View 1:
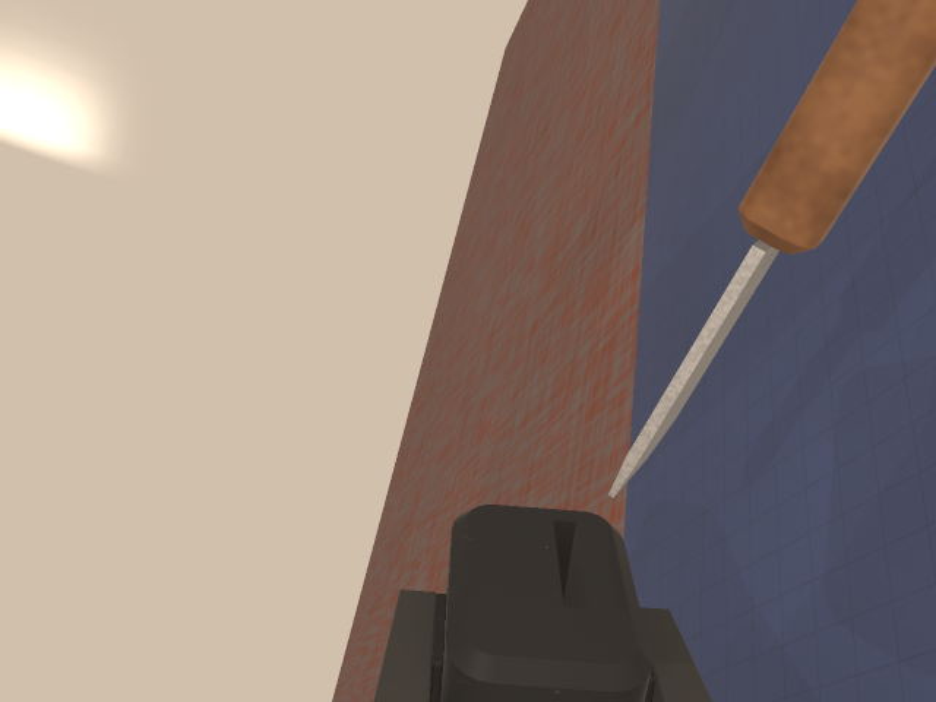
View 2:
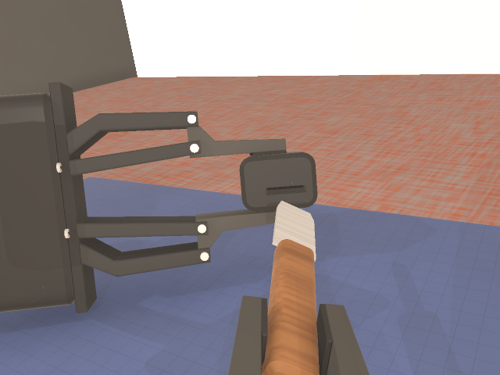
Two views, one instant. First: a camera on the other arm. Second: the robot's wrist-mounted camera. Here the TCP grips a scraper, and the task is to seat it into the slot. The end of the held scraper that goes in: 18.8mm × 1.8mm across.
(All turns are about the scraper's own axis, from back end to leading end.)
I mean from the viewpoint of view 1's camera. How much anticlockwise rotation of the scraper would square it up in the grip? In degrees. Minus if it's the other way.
18

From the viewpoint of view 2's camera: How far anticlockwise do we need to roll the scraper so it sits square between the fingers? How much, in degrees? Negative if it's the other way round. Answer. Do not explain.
18

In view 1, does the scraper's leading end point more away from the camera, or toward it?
Away

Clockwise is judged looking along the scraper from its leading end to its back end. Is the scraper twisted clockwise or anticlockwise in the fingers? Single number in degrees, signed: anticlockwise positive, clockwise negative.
18
